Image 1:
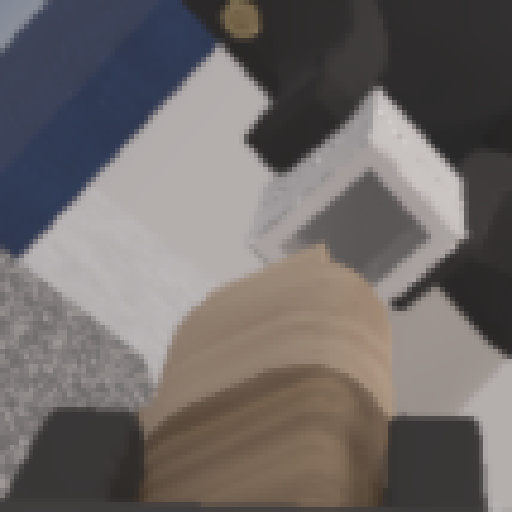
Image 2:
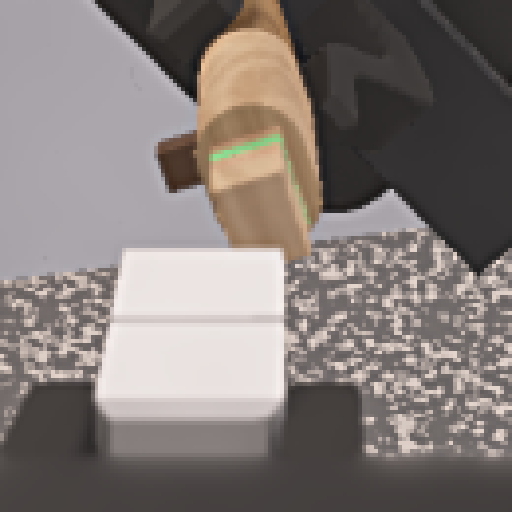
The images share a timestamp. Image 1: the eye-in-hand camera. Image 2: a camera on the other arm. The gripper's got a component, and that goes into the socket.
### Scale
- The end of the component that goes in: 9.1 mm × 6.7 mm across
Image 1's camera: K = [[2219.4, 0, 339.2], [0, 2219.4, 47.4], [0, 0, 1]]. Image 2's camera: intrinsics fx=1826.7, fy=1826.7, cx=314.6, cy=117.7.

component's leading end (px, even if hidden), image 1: (284, 306)
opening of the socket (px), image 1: (355, 241)
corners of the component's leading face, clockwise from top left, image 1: (211, 291), (321, 243), (357, 322), (248, 369)
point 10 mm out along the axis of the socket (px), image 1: (351, 272)
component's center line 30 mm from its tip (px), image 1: (266, 449)
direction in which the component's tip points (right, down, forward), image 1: [0.01, -0.16, 0.99]
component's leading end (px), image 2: (261, 223)
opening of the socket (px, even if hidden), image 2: (205, 332)
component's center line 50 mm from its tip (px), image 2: (254, 47)
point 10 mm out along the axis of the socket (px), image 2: (210, 276)
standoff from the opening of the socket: 26 mm
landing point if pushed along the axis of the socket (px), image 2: (257, 358)
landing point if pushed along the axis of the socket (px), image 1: (303, 224)
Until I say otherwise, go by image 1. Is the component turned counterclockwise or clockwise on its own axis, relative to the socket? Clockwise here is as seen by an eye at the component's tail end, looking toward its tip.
clockwise
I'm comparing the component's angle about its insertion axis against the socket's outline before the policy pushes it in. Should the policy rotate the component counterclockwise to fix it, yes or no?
Yes.
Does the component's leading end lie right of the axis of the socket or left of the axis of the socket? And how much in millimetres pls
left, 4 mm
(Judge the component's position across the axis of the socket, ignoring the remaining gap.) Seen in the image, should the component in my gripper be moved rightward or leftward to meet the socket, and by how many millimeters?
Rightward, 4 mm
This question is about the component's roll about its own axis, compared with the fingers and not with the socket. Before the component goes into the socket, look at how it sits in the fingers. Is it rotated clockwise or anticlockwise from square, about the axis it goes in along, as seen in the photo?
It's rotated anticlockwise from square.
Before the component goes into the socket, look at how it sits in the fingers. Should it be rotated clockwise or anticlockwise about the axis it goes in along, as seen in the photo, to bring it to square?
It should be rotated clockwise.
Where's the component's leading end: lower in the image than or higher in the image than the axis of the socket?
higher
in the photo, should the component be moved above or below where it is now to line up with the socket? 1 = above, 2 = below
2
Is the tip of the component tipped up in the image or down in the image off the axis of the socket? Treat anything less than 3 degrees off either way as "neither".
neither
